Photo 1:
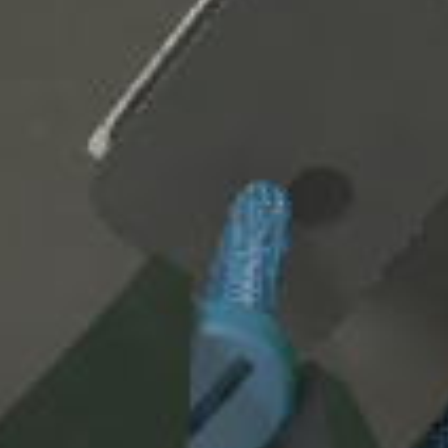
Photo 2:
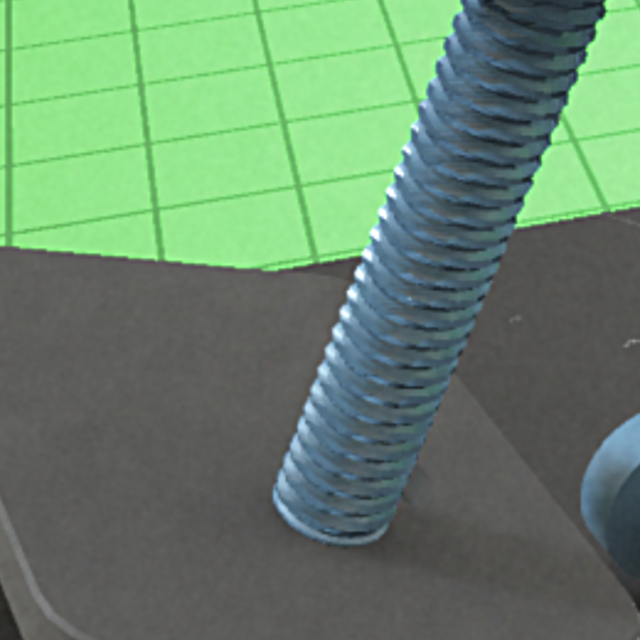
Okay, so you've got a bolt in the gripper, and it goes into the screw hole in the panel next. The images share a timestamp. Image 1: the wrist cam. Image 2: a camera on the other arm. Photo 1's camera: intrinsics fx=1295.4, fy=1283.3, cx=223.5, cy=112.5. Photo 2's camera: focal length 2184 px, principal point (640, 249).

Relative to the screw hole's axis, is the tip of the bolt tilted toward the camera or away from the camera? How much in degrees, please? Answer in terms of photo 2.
away, 9°

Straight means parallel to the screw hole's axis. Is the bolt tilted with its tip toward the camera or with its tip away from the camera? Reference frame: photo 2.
It's tilted 9° with its tip away from the camera.

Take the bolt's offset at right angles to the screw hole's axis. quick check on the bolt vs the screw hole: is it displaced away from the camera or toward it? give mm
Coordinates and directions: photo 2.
toward the camera, 10 mm

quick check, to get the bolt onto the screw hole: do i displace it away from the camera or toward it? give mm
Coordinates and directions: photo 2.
away from the camera, 10 mm

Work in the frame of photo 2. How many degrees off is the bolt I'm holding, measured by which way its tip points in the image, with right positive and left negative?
-4°

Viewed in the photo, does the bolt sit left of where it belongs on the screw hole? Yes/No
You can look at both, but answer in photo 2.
Yes

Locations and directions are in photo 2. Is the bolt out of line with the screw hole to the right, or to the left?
left

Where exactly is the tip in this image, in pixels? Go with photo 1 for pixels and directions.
(262, 208)

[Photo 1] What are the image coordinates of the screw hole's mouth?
(320, 197)

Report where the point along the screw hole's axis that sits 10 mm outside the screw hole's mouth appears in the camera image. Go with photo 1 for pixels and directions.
(325, 212)

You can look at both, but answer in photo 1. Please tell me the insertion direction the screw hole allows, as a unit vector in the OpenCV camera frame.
[-0.01, -0.18, 0.98]

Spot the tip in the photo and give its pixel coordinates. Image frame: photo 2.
(330, 508)

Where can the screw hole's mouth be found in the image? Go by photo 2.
(370, 473)

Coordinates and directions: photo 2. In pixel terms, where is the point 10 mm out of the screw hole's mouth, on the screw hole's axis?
(403, 370)

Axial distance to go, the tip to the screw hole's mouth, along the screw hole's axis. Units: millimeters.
1 mm

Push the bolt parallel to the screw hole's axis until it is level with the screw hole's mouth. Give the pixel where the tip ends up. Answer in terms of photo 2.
(327, 518)

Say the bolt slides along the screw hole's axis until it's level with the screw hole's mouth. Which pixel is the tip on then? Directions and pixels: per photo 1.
(261, 207)

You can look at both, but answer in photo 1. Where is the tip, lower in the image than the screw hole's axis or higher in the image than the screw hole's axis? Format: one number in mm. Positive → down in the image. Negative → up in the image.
2

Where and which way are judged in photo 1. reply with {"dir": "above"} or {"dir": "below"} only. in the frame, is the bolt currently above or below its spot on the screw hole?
{"dir": "below"}
